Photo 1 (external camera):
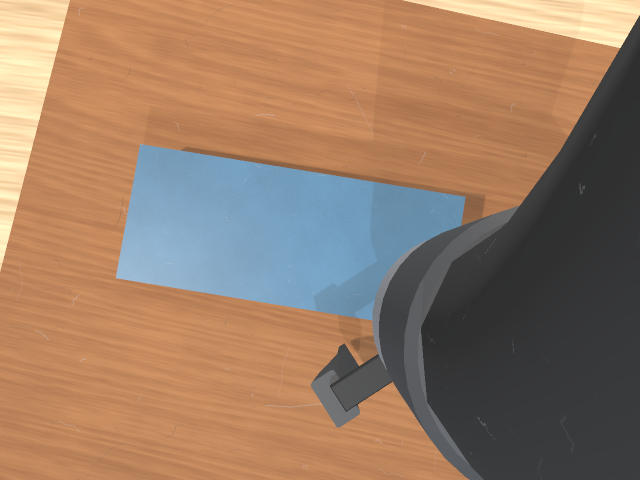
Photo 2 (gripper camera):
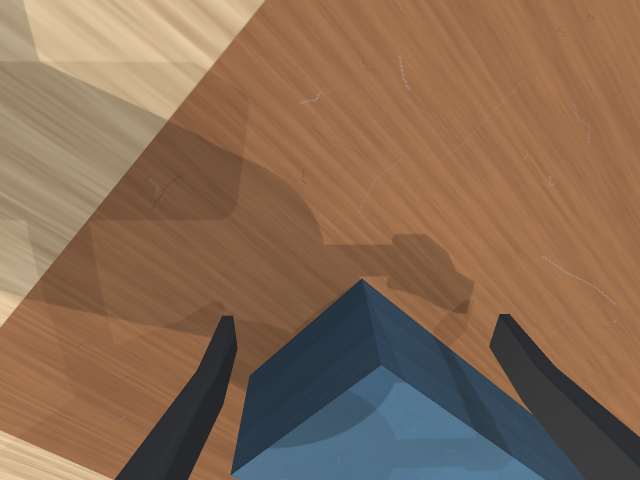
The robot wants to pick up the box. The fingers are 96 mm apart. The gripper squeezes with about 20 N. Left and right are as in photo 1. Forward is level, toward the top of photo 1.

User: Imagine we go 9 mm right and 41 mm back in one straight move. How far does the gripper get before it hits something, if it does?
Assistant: All the way
